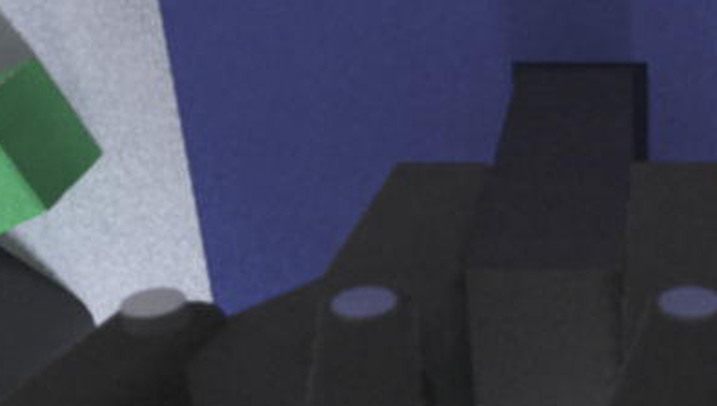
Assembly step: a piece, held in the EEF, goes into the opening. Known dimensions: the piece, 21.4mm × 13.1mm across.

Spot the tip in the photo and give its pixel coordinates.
(577,156)
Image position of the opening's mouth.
(582,159)
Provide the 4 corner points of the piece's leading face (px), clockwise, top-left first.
(517,69), (632,69), (633,238), (526,238)
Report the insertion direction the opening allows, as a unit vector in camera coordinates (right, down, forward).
[0.00, -0.48, 0.88]
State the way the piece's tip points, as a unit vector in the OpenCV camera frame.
[-0.01, -0.48, 0.87]
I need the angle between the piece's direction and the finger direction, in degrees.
0 degrees
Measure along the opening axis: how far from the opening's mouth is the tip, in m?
0.002 m
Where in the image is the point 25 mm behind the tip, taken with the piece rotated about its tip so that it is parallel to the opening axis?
(564,249)
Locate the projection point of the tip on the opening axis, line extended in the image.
(582,164)
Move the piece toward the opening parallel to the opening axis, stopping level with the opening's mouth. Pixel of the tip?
(578,151)
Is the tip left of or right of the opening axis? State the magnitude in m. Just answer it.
left, 0.001 m
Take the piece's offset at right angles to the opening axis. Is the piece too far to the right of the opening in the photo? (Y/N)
N
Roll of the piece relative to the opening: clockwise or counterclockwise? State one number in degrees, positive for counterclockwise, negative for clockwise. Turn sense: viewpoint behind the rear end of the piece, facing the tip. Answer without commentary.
0
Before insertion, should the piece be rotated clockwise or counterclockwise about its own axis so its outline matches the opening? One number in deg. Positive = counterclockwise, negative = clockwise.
0
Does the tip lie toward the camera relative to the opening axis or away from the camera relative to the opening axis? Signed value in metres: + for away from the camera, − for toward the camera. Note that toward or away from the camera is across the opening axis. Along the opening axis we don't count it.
-0.001
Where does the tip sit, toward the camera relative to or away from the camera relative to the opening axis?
toward
